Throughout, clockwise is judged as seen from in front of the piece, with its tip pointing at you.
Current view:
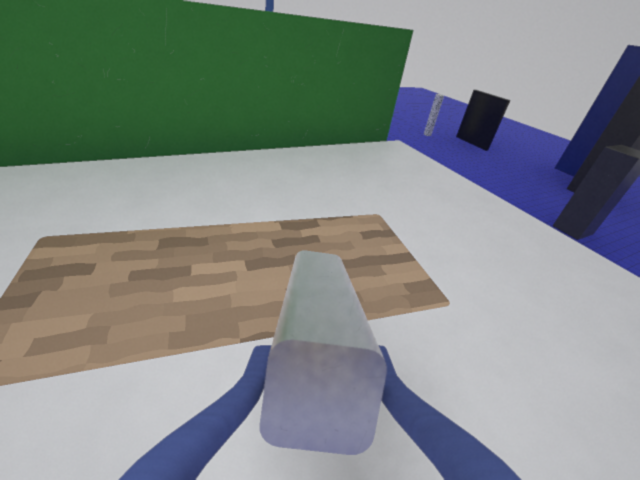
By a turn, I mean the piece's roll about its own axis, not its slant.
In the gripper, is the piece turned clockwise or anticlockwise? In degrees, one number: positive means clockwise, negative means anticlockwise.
-8
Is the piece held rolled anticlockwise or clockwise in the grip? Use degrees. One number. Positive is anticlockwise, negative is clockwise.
+8
